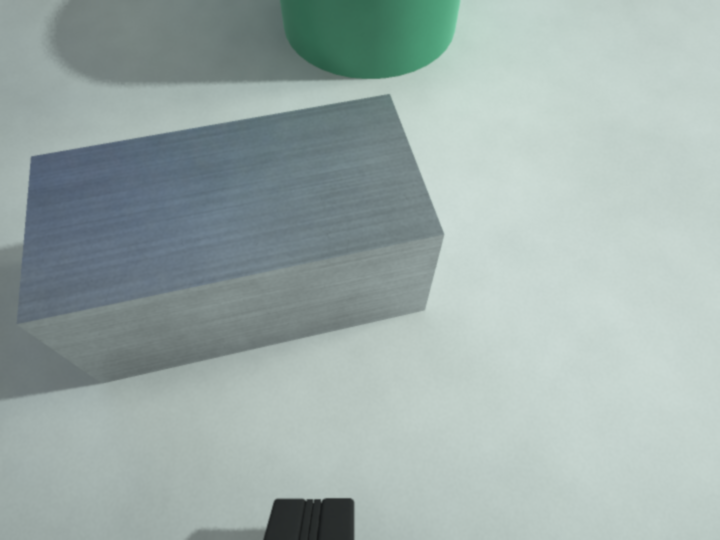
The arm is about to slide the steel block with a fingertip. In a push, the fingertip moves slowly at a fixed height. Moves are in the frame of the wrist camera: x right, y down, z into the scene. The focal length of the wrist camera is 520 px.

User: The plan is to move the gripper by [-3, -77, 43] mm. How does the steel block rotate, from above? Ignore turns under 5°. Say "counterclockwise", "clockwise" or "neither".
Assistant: counterclockwise
